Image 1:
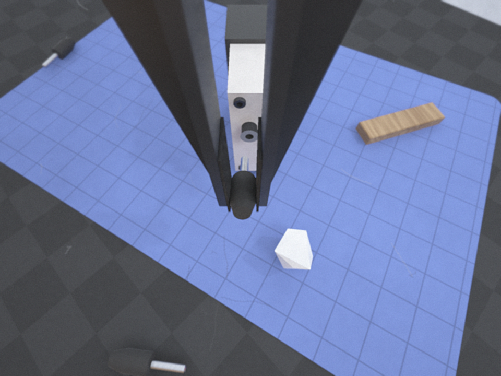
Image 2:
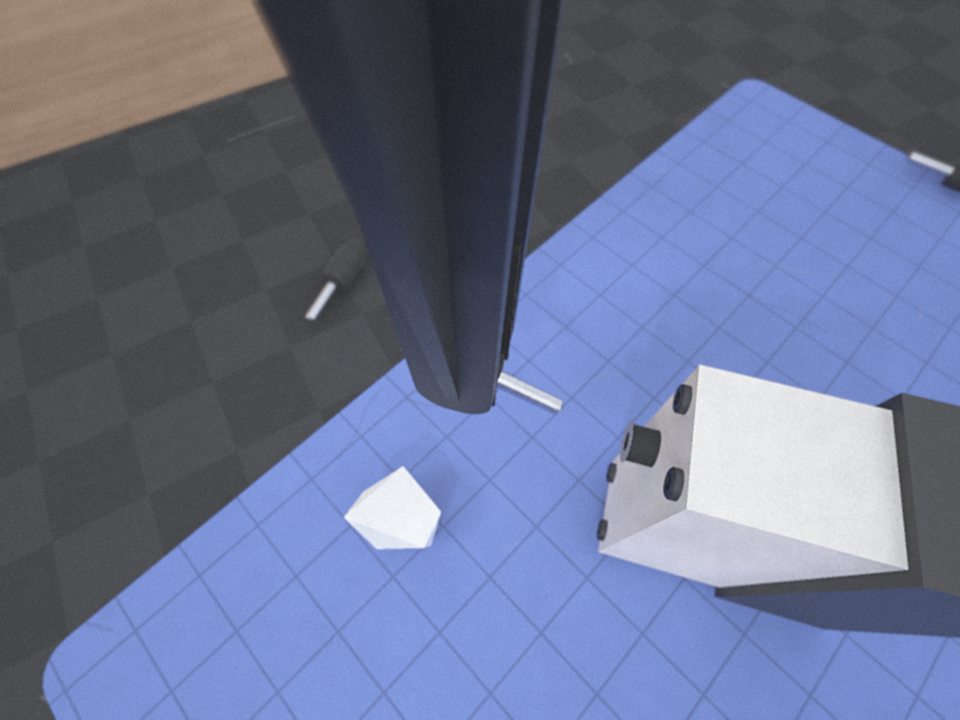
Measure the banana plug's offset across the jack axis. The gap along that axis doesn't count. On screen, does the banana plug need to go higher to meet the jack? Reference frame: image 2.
No
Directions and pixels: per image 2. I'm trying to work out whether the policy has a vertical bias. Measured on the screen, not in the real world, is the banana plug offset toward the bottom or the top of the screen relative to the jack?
Top
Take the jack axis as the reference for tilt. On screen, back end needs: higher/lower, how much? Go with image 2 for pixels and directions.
Lower, 10°
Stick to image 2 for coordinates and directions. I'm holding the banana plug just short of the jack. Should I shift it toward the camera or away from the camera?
I should shift it away from the camera.
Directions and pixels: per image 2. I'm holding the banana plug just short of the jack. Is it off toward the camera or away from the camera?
It's off toward the camera.
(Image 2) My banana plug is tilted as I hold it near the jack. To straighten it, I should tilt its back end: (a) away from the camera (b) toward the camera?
a
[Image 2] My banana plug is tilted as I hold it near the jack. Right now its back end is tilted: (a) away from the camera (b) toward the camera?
b
